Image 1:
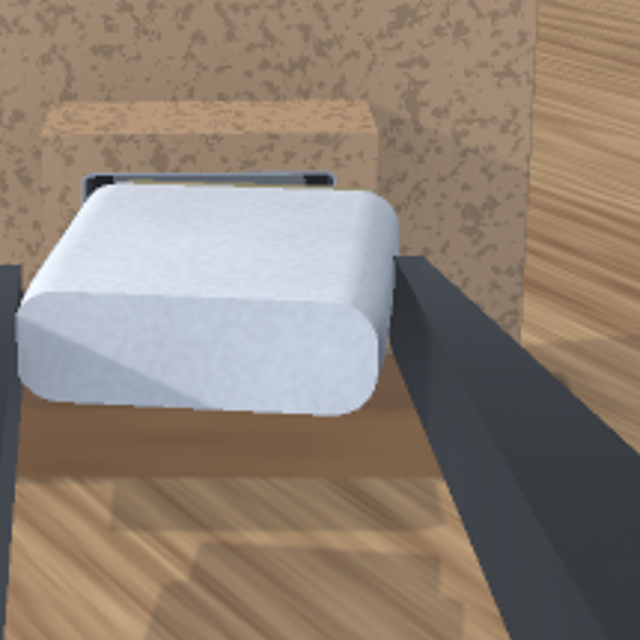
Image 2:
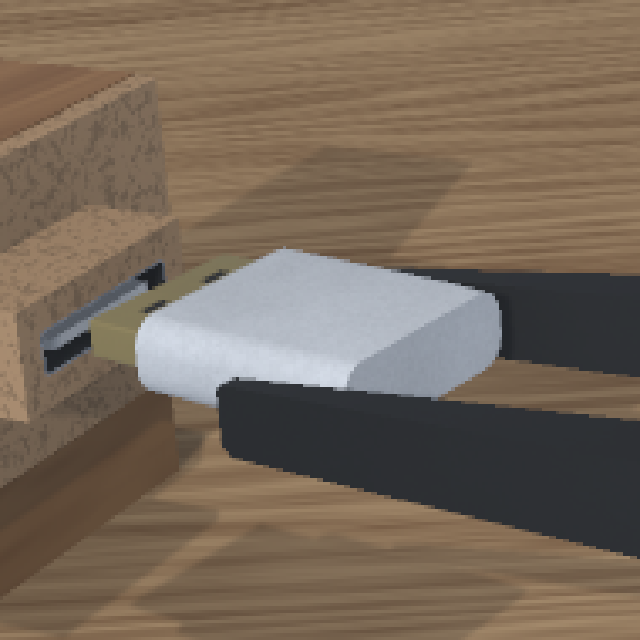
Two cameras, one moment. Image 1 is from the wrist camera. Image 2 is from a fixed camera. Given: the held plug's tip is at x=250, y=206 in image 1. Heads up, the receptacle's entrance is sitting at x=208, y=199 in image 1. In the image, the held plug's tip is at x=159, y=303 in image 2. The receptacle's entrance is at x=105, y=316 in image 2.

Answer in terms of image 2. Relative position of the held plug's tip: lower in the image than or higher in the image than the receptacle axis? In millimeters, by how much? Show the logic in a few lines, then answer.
Tip at x=159, y=303, receptacle at x=105, y=316
Gap along the axis ≈ 5.5 mm
Pushed straight in, it lands at x=124, y=298
Its miss has a component of 20.4 px up in the image
Scale that way ≈ 7.96 px/mm
Offset = 20.4 / 7.96 = 2.6 mm
Final answer: 2.6 mm higher
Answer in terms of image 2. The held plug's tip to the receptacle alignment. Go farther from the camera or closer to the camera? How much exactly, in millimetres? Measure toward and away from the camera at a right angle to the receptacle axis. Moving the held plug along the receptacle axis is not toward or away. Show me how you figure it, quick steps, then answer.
Image 2: tip at x=159, y=303, receptacle at x=105, y=316
Image 1: tip at x=250, y=206, receptacle at x=208, y=199
Let g be the gap along the axis, d the offset away from image 2's camera, and s the offset downward in image 2
s ≈ -2.6 mm
In image 2 it looks 6.4 mm out along the axis: 0.82 g + 0.58 d = 6.4
In image 1 it looks 4.2 mm across the axis (right is positive): 0.89 d - 0.45 s = 4.2
Solving: g = 5.4 mm, d = 3.4 mm
Final answer: 3.4 mm closer
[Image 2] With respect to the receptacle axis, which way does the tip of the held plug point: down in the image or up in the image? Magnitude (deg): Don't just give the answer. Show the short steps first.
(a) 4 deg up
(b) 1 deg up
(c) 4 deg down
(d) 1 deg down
Tip at x=159, y=303
30 mm back along its center line: x=344, y=346
If it were straight, that would be at x=363, y=333
The difference has a component of 16.0 px down in the image
At about 8.37 px/mm, that's 16.0 / 8.37 = 1.9 mm
Its back end leans asin(1.9 / 30) = 4° that way, so its tip points up in the image
Final answer: a
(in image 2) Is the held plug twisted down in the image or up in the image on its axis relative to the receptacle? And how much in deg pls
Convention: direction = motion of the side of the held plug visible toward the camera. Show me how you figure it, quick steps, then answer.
Across its tip, its midline runs from x=157, y=285 to x=161, y=321
Matched to the receptacle, that would run from x=157, y=285 to x=161, y=321
So it's rolled about 0°
Final answer: 0 deg
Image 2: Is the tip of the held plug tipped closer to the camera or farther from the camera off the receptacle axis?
farther
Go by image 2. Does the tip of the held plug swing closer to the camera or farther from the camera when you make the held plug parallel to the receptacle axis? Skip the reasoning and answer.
closer
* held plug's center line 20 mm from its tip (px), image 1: x=226, y=267
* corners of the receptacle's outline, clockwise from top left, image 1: x=84, y=176, x=333, y=174, x=332, y=223, x=86, y=224
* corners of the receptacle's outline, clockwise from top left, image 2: x=41, y=334, x=162, y=261, x=166, y=299, x=46, y=374
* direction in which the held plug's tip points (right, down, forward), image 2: [-0.79, -0.11, 0.61]
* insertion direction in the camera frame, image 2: [-0.86, -0.07, 0.50]
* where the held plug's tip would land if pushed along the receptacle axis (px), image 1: x=248, y=191
